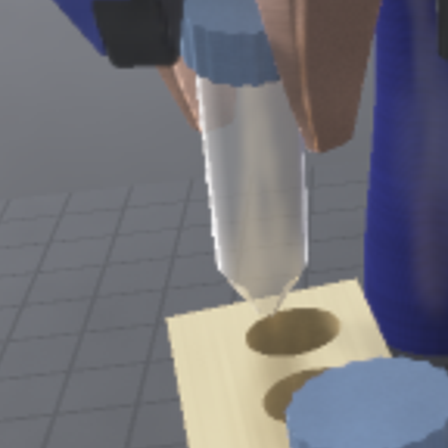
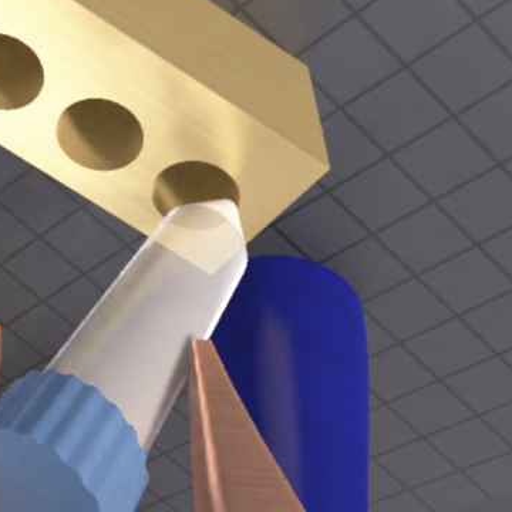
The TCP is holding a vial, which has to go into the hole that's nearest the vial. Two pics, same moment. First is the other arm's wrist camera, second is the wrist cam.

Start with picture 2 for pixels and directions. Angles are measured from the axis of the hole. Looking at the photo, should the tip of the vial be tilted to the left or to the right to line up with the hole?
To the left.
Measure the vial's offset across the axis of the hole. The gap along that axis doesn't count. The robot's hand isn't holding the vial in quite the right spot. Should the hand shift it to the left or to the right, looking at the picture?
It should shift it to the left.
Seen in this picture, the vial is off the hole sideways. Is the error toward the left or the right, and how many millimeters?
Toward the right, 7 mm
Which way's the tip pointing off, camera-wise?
Away from the camera.
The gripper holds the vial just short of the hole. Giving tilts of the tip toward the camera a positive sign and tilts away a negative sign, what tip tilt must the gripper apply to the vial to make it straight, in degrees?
+12°
